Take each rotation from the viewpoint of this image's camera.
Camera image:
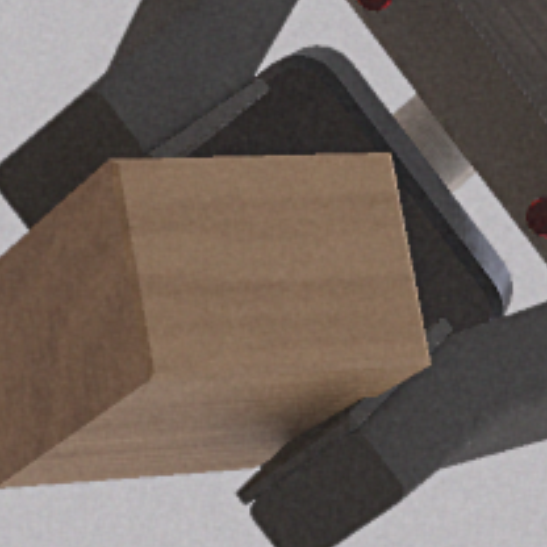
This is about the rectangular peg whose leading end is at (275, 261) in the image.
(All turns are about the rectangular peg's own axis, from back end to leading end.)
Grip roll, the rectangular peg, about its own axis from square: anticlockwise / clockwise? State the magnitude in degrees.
31.4° clockwise
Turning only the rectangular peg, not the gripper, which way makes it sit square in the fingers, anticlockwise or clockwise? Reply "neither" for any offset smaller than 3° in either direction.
Anticlockwise
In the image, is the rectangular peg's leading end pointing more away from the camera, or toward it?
Toward
